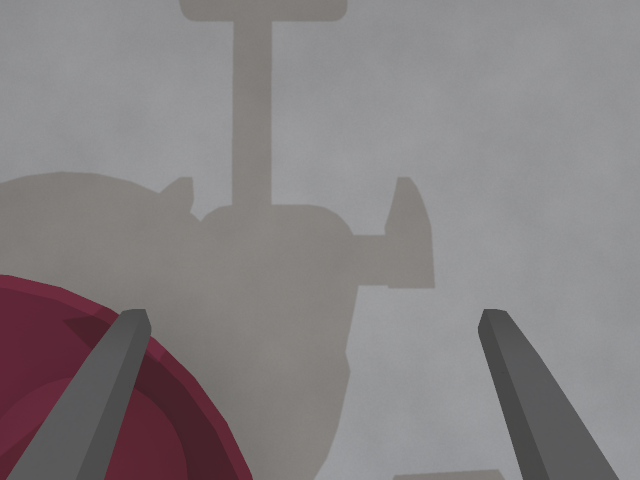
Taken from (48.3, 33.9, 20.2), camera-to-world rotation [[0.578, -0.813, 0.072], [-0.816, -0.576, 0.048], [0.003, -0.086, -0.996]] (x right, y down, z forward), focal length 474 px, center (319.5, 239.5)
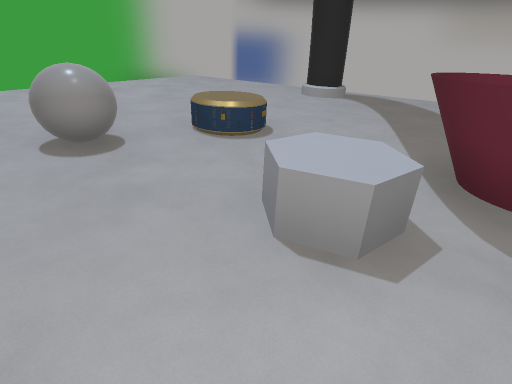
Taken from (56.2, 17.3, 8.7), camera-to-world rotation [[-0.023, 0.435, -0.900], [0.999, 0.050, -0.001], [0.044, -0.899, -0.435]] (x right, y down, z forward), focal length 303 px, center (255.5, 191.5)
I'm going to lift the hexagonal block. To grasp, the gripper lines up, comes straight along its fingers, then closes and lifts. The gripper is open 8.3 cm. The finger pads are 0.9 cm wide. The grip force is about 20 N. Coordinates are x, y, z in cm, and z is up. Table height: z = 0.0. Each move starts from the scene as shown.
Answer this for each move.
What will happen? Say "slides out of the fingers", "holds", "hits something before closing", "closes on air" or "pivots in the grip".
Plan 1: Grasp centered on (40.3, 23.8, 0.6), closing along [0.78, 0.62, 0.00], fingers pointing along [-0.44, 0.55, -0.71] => hits something before closing
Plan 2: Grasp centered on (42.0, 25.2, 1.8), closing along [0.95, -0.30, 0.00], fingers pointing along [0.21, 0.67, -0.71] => holds
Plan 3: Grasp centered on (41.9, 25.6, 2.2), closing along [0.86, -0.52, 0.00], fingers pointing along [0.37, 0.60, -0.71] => hits something before closing
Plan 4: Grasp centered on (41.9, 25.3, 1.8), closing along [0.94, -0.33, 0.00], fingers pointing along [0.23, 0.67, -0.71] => holds
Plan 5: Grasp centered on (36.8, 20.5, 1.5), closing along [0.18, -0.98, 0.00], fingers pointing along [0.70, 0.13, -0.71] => slides out of the fingers
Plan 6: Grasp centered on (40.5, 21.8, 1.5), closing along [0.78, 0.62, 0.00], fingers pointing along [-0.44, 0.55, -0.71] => holds
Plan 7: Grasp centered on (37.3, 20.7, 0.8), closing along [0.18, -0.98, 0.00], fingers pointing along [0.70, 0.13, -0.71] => slides out of the fingers
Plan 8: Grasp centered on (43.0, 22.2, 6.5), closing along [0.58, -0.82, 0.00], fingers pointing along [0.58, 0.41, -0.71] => closes on air
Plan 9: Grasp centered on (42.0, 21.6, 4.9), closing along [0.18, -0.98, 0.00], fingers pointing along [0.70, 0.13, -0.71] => closes on air
